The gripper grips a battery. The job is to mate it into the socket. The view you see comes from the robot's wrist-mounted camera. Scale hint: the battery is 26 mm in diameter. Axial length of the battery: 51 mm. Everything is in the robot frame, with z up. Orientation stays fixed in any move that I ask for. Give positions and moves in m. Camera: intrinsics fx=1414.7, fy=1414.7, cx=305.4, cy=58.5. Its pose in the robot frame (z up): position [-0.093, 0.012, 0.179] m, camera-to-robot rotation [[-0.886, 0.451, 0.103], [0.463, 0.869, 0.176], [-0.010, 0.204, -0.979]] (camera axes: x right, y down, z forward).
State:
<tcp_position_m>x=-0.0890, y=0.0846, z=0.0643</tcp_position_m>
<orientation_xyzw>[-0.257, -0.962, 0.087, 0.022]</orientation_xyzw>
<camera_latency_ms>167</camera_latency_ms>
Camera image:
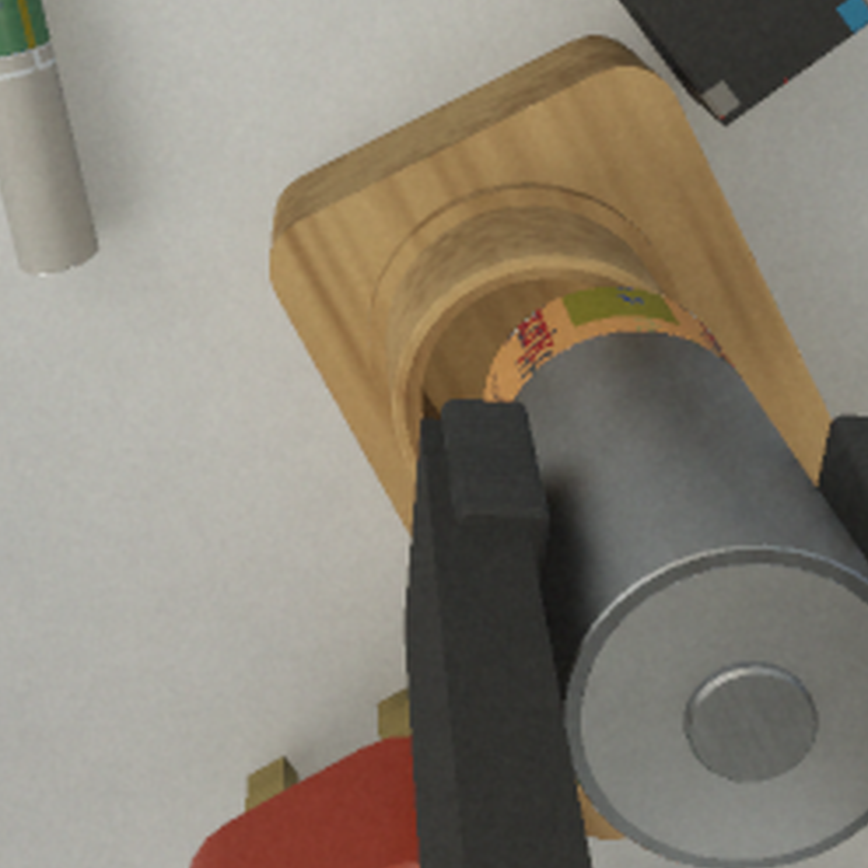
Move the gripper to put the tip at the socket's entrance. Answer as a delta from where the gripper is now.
x=0.0057, y=-0.0017, z=-0.0020

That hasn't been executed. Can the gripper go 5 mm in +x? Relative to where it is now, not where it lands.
x=0.0050, y=0.0000, z=0.0000
